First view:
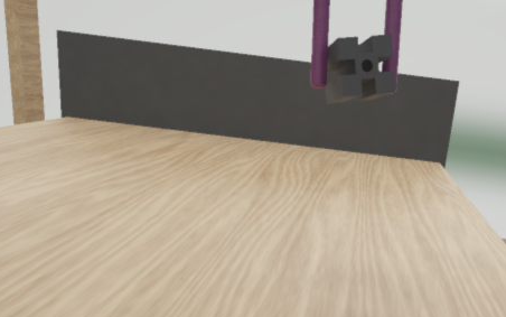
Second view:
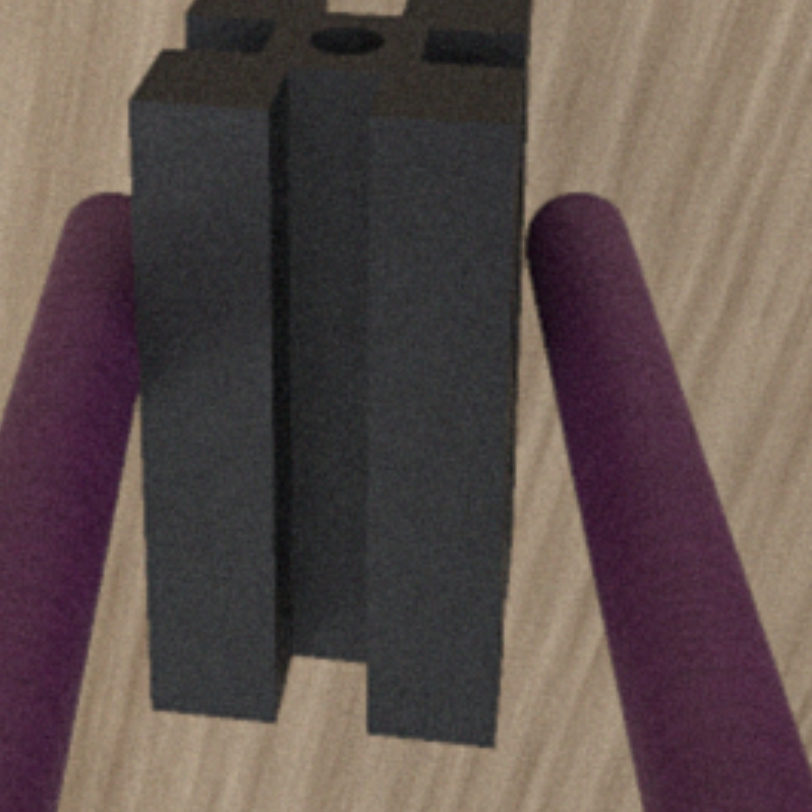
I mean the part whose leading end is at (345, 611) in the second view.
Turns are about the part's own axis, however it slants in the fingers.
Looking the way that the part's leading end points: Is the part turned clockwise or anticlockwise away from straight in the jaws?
Clockwise
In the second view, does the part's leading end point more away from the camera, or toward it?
Away
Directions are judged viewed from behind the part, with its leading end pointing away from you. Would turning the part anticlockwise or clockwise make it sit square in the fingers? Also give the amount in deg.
Anticlockwise, 9°
